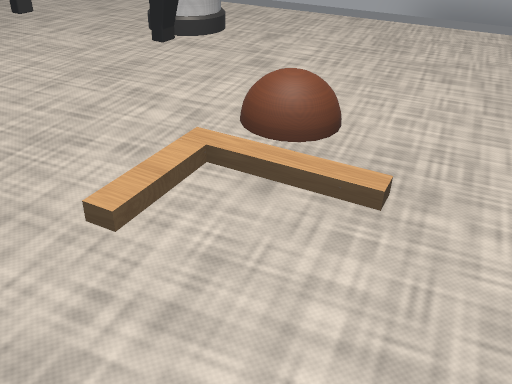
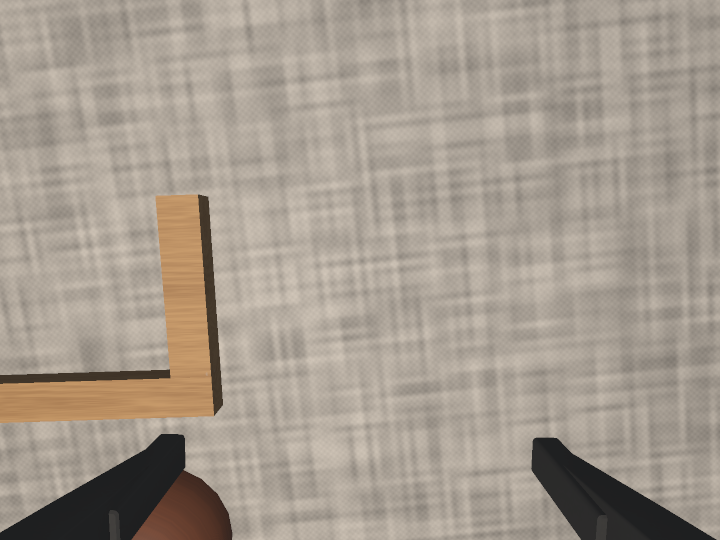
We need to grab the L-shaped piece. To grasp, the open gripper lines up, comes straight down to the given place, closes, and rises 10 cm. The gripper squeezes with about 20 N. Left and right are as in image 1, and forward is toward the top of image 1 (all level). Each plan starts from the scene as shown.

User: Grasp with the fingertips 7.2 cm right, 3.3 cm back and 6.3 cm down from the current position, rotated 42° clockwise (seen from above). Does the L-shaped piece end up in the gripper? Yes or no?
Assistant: Yes

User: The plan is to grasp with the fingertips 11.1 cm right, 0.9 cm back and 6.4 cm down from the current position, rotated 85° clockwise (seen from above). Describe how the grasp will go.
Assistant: A finger hits the dome on the way in.

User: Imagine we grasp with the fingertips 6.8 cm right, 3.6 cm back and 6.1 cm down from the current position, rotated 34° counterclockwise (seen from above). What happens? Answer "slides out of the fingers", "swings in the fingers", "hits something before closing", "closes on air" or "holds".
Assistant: slides out of the fingers

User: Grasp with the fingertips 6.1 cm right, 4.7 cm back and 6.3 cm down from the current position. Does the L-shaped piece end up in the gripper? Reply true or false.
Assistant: true

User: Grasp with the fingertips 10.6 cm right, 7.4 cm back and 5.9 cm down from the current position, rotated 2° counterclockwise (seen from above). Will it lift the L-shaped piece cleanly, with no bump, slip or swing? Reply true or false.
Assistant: false

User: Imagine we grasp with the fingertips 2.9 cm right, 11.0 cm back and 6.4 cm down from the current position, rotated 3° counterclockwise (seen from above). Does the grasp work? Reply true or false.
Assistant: true

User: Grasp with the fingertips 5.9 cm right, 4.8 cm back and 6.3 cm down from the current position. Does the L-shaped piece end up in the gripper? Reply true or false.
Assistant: true
